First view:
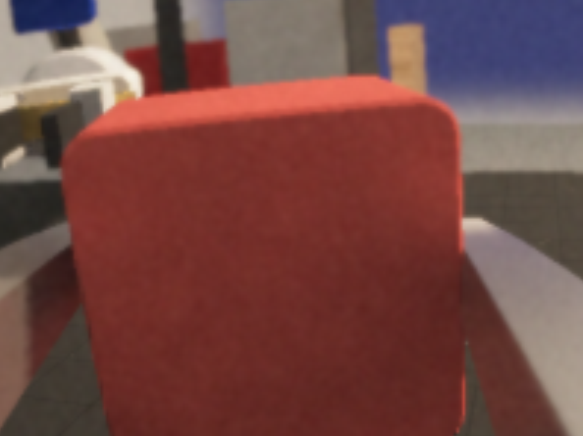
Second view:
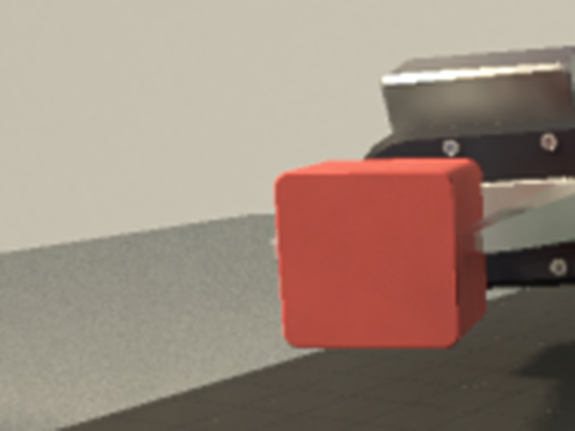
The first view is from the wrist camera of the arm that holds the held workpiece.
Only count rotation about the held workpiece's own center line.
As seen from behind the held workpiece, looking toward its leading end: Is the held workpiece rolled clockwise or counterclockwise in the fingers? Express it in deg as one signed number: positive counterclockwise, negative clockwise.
3.9

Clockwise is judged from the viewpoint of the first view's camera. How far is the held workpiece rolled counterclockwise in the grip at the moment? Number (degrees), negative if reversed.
3.9

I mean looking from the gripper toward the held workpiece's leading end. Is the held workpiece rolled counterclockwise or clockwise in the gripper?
Counterclockwise

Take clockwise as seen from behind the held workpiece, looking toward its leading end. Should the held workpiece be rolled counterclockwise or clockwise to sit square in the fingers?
Clockwise
